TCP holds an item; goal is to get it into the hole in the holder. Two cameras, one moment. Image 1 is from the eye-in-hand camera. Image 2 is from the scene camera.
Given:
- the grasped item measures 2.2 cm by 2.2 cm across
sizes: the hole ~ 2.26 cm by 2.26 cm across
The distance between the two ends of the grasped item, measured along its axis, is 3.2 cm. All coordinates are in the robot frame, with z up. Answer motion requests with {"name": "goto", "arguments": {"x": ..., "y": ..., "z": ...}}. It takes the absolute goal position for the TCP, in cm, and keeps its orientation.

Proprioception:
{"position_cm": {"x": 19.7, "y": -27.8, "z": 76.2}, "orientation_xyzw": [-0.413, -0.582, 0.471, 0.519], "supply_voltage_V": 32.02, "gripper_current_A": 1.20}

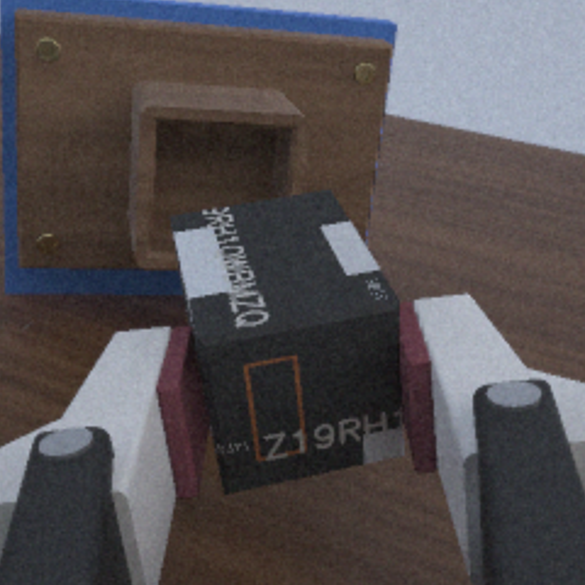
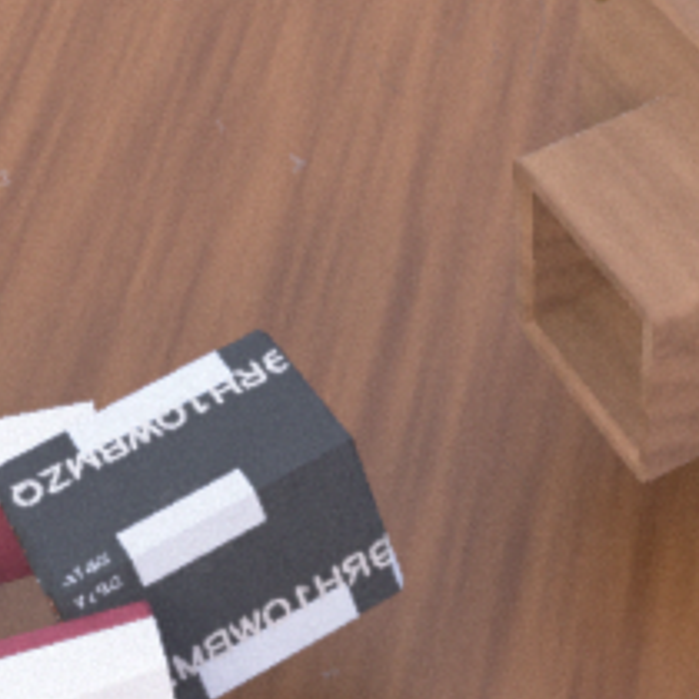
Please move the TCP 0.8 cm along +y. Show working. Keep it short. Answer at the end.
Now at {"x": 19.7, "y": -27.8, "z": 76.2}
Move by {"x": 0.0, "y": 0.8, "z": 0.0}
x: 19.7 + 0.0 = 19.7
y: -27.8 + 0.8 = -27.0
z: 76.2 + 0.0 = 76.2
=> {"name": "goto", "arguments": {"x": 19.7, "y": -27.0, "z": 76.2}}
